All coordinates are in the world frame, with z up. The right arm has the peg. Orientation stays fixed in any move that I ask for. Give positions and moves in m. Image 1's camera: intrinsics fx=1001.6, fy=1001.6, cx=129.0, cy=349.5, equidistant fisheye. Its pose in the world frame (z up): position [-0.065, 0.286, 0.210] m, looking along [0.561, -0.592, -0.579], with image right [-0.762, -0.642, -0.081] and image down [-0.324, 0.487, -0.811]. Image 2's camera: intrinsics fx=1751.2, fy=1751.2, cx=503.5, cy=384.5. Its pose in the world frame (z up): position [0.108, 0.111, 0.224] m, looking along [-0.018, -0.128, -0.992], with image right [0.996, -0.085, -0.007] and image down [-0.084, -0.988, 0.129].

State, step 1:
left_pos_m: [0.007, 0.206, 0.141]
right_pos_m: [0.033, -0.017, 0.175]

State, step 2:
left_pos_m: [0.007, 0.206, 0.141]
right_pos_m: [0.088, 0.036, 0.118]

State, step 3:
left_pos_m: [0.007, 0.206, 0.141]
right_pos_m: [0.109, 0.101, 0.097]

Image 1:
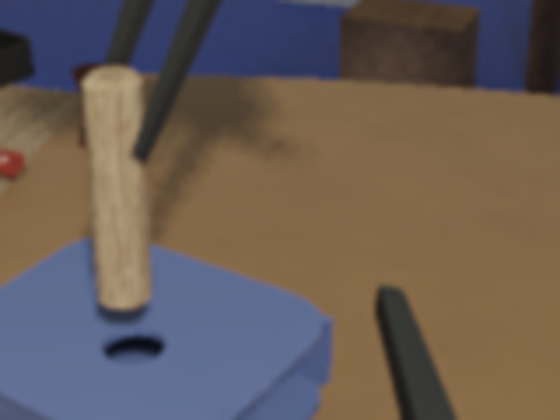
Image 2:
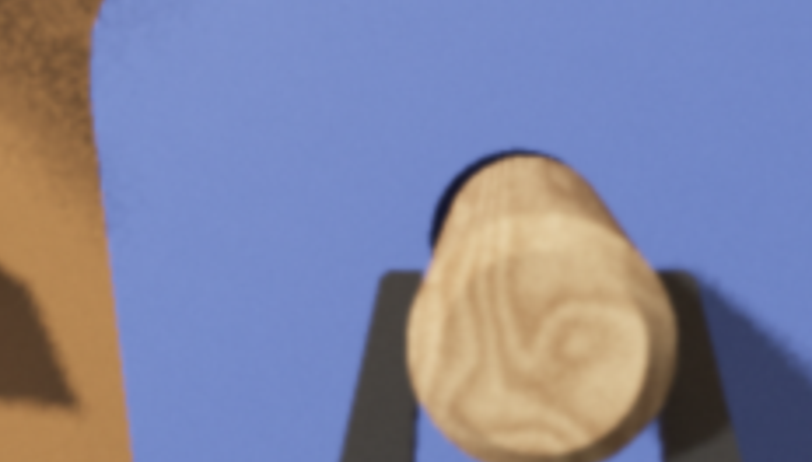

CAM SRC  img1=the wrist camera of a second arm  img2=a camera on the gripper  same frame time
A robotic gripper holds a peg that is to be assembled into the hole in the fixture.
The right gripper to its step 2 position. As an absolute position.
[0.088, 0.036, 0.118]
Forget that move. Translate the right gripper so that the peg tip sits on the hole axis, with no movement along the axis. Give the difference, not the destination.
[-0.001, -0.001, 0.000]
